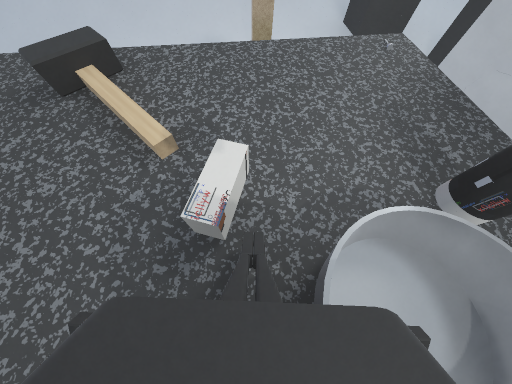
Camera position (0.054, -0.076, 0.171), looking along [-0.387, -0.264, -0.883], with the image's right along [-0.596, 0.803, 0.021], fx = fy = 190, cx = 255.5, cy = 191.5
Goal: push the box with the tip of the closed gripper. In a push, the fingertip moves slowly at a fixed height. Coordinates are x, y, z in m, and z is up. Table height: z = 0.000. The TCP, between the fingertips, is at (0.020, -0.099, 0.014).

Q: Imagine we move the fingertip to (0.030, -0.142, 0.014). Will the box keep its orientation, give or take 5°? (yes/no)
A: no

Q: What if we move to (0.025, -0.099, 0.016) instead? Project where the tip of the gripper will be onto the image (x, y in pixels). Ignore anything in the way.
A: (250, 241)
